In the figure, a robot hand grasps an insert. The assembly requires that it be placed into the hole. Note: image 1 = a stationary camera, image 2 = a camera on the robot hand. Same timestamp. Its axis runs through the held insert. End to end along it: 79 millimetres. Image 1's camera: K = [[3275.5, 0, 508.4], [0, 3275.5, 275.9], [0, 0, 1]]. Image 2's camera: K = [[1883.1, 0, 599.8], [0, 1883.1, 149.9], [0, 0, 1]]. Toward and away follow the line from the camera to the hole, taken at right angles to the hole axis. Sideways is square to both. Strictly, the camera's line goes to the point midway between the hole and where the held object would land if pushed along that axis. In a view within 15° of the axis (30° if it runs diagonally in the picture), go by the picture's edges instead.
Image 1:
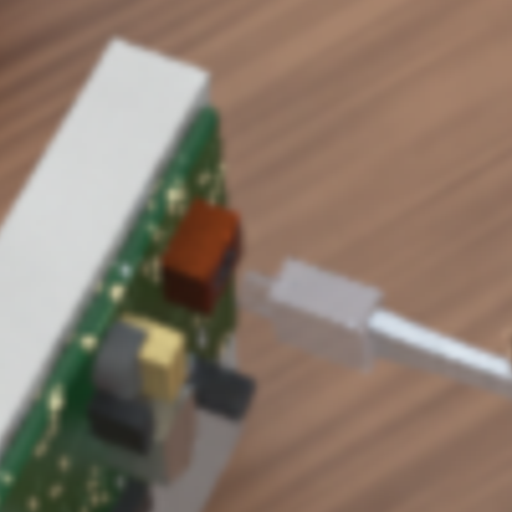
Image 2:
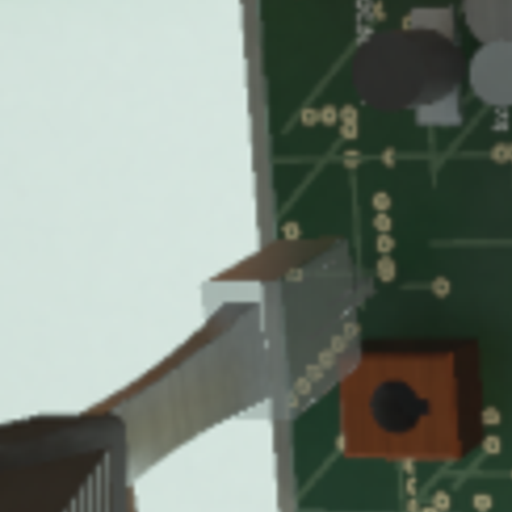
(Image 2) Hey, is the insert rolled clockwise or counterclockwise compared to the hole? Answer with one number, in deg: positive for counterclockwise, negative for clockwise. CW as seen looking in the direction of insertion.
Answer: 0
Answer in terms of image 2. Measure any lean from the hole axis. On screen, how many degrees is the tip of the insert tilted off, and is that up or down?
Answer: 6°, up
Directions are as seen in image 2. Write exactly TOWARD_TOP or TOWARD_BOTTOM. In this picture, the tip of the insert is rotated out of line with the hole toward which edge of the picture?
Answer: TOWARD_TOP
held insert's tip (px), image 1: [246, 287]
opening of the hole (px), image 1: [226, 266]
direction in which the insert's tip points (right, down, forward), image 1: [-0.90, -0.31, 0.29]
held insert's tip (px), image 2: [342, 284]
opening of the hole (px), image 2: [395, 406]
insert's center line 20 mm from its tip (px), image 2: [225, 366]
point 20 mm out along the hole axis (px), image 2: [272, 477]
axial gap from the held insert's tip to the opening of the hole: 0.4 mm
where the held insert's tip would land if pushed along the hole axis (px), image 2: [344, 283]
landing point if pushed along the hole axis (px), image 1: [243, 286]
